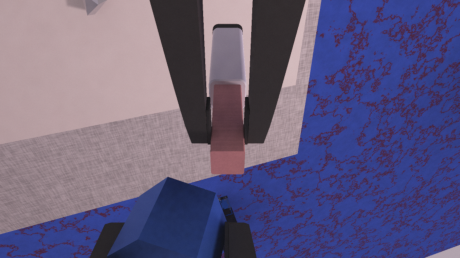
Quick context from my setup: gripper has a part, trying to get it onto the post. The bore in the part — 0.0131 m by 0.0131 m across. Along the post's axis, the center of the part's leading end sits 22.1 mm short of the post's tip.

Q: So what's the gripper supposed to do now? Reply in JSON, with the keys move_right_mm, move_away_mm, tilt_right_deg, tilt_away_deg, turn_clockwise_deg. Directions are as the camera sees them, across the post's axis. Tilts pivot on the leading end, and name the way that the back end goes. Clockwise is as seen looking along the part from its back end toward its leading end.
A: {"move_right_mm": 14.0, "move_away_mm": 0.8, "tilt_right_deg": 11, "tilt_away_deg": 4, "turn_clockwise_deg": 15}
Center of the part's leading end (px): [184, 210]
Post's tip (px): [227, 163]
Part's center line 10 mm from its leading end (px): [174, 236]
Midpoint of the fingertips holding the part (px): [178, 226]
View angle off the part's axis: 53 degrees
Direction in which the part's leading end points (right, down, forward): [0.19, -0.58, 0.79]
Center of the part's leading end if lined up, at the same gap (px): [227, 213]
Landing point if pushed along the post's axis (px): [190, 159]
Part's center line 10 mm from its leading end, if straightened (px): [180, 238]
